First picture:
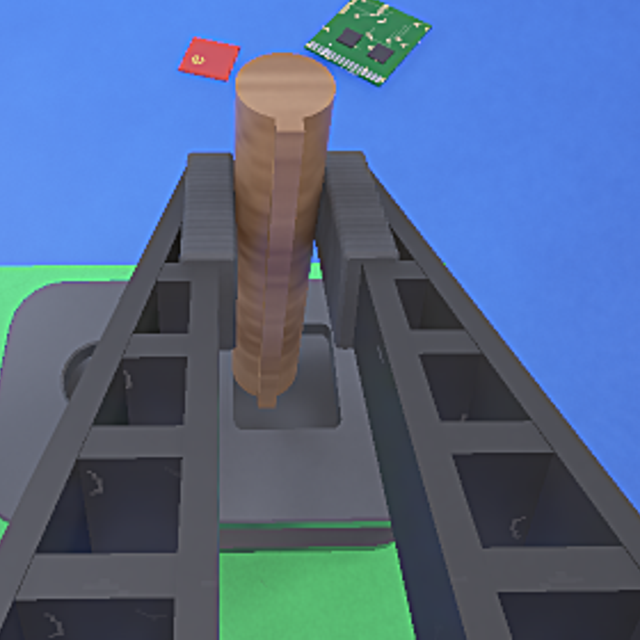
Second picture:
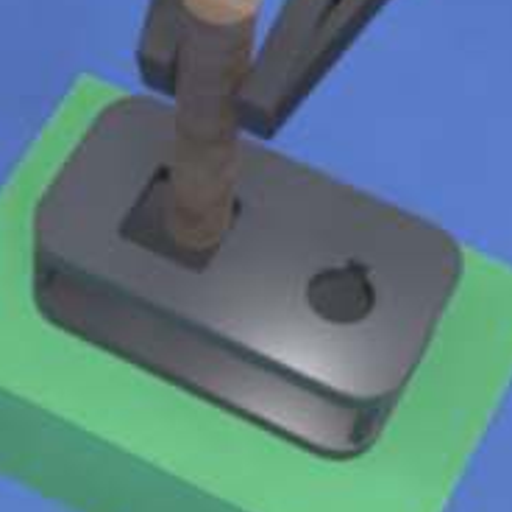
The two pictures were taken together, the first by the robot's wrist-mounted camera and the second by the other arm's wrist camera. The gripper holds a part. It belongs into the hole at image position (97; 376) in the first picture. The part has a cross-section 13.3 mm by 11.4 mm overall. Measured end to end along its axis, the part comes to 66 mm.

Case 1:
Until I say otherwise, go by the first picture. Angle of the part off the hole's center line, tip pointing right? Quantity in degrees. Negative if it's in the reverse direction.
-1
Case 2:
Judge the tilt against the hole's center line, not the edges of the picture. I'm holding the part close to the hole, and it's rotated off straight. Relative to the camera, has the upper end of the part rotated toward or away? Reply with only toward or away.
away
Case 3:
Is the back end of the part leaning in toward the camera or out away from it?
away
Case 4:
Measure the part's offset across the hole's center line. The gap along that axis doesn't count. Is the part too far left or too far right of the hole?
right
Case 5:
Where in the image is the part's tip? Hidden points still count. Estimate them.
(264, 365)
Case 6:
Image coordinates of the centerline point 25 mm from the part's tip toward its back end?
(270, 286)
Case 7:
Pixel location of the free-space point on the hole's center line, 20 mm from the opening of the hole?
(80, 329)
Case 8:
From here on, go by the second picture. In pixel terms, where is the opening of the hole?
(341, 293)
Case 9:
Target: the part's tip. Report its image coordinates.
(197, 221)
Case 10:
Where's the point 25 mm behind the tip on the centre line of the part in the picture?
(205, 147)
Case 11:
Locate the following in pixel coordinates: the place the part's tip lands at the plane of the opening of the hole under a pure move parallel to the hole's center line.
(196, 229)
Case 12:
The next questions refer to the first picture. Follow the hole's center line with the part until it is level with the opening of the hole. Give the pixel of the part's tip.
(263, 370)
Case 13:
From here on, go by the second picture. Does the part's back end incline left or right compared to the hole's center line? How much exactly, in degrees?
1 deg left
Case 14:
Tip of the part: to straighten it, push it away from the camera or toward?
Toward
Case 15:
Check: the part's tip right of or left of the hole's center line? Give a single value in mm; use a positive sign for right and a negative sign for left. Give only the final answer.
-28.9
